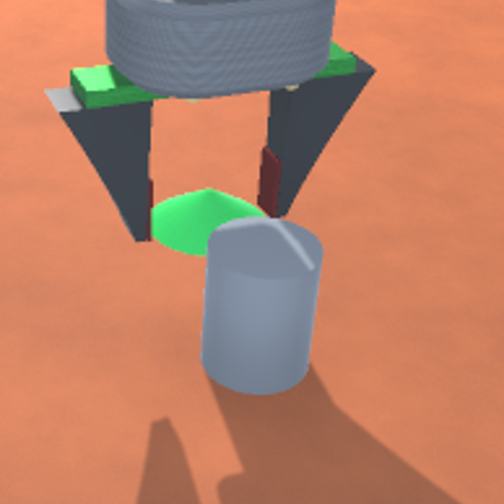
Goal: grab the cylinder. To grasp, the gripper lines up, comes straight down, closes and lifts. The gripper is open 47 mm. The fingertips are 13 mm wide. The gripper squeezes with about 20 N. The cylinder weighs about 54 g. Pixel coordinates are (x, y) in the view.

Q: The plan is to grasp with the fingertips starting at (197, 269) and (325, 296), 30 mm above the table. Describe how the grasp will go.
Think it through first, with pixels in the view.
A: Way in: clear.
The fingers overlap it by 19 mm from their tips.
Width at the pads: 39 mm
Once gripped, the pads press on it head-on.
Weight: about 54 g
Center of mass: (259, 304), 5 mm horizontally from the middle of where it's gripped
The pads can hold that.
Answer: It's held firmly, and lifts cleanly.
